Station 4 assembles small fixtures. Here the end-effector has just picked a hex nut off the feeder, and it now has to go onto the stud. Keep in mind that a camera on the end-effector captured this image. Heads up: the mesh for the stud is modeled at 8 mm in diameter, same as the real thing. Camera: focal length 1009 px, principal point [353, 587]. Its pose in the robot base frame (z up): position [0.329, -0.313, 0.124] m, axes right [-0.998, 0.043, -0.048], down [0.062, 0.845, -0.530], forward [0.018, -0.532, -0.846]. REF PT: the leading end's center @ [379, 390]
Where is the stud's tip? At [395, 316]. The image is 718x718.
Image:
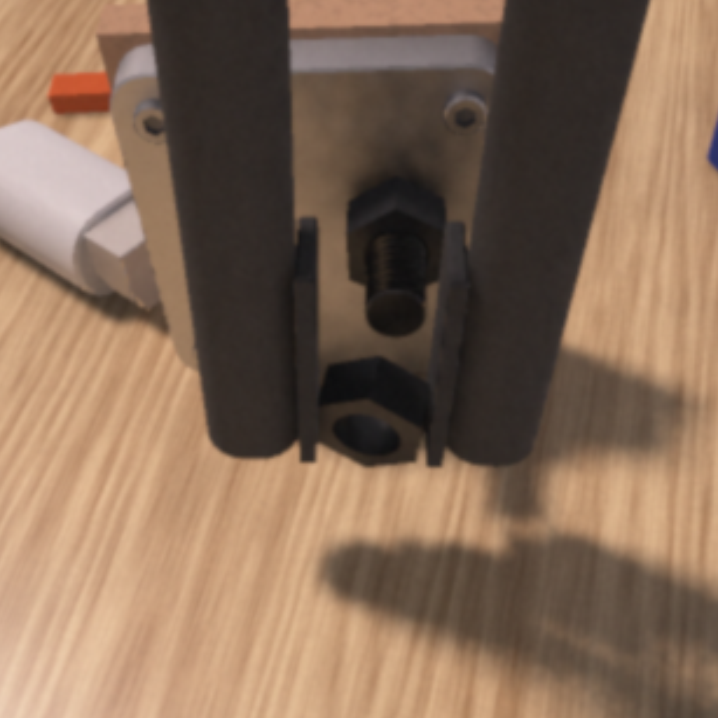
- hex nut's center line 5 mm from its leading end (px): [369, 423]
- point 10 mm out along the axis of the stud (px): [395, 375]
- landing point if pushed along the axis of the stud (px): [380, 344]
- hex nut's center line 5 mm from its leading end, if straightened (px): [378, 421]
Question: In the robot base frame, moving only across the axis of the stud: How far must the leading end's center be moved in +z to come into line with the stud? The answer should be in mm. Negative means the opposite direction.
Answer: 5
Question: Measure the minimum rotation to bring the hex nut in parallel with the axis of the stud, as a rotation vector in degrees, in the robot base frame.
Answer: [6, 0, 12]
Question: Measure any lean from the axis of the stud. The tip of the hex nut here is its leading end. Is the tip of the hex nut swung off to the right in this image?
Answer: Yes.
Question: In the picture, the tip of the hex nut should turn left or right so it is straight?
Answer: left
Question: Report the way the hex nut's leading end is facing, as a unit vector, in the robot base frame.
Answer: [-0.28, -0.95, 0.11]
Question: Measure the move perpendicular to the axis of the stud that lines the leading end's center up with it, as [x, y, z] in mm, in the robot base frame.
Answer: [-2.1, 0.2, 4.7]
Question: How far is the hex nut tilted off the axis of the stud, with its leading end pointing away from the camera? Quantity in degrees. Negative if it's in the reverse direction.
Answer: -7
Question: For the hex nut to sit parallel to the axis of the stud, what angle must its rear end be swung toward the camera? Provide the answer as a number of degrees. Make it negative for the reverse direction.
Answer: 7
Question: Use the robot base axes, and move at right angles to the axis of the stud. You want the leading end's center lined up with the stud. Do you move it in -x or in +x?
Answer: -x
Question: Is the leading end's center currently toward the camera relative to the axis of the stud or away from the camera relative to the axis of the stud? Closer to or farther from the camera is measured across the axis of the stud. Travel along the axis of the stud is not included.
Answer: away
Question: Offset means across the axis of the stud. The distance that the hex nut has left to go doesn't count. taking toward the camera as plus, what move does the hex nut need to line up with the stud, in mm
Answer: +5 mm
